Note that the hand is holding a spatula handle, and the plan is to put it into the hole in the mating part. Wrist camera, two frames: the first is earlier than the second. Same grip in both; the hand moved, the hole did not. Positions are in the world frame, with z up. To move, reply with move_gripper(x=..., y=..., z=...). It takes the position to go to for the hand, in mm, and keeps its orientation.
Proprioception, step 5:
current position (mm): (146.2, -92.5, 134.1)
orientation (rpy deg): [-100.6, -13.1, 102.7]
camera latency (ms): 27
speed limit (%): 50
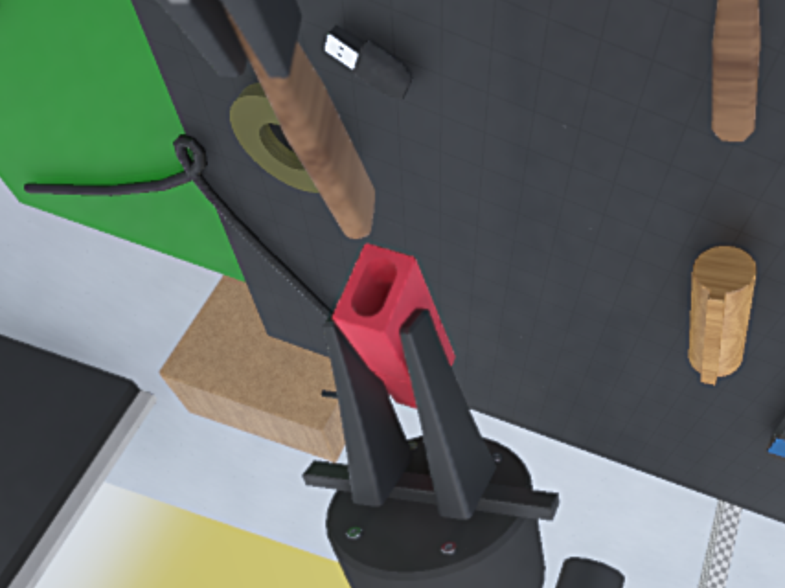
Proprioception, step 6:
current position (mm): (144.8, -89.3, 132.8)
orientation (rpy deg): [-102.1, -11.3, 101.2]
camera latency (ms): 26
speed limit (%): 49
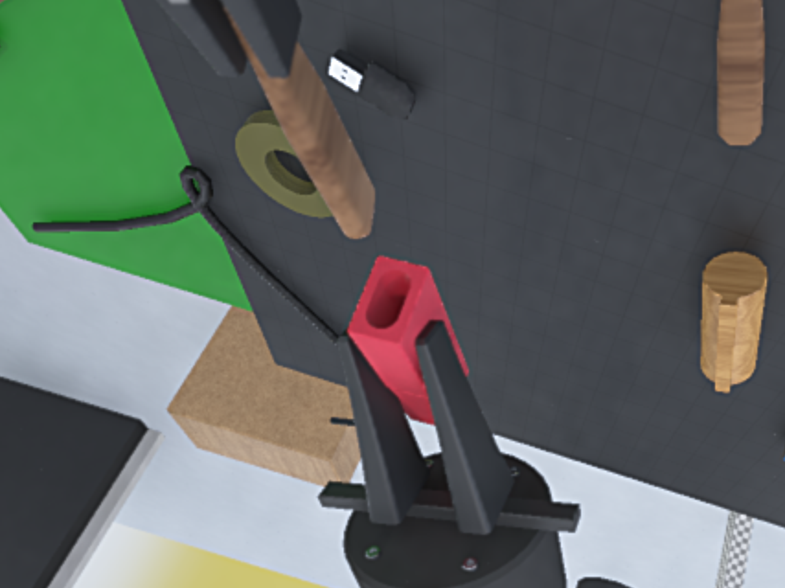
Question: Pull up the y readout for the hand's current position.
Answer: -89.3
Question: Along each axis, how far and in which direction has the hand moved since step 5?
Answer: (-1.4, 3.2, -1.3)
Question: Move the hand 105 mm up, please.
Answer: move_gripper(x=144.8, y=-89.3, z=237.8)
